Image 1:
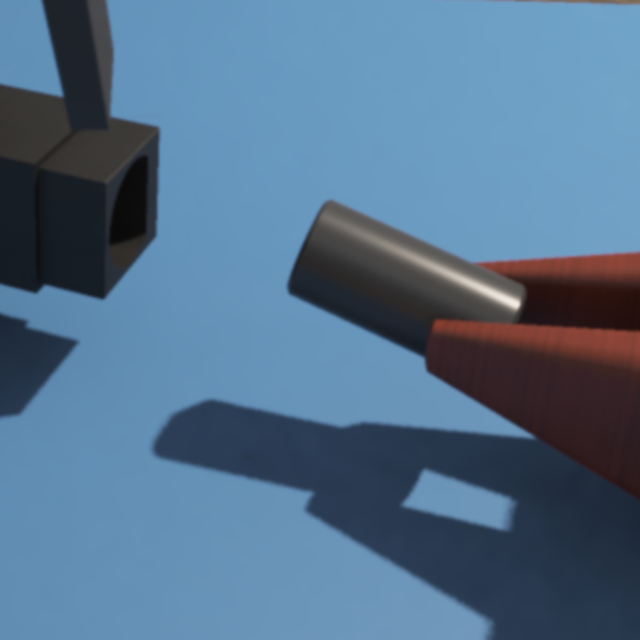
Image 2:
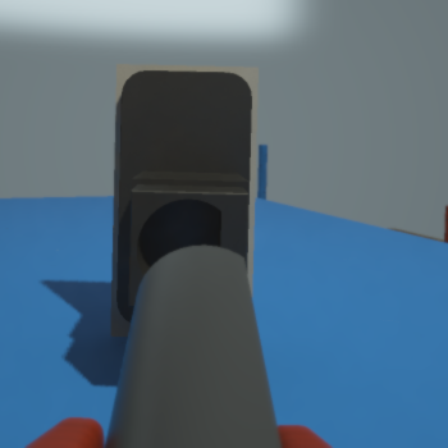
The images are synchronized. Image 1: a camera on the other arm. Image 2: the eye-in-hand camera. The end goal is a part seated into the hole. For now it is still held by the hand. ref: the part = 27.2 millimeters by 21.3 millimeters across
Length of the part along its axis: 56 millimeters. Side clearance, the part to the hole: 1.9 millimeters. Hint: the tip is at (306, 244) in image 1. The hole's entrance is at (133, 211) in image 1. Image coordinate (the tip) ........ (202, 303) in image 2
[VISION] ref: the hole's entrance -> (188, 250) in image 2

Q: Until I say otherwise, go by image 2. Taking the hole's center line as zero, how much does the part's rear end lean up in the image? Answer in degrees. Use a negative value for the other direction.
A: -14
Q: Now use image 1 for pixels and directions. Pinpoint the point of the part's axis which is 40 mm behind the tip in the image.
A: (449, 310)
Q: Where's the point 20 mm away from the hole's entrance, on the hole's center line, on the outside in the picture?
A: (202, 227)
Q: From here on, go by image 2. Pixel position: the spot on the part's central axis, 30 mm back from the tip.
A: (205, 417)
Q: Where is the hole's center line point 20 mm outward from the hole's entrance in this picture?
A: (187, 267)
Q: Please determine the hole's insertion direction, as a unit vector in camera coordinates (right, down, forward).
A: [0.02, -0.01, 1.00]
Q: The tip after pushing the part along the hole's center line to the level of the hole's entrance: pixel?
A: (199, 251)
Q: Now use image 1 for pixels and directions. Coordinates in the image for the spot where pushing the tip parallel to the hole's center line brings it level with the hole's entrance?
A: (138, 205)
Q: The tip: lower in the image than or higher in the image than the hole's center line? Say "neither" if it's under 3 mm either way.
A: neither
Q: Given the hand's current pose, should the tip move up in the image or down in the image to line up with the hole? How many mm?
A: Down, 1.8 mm
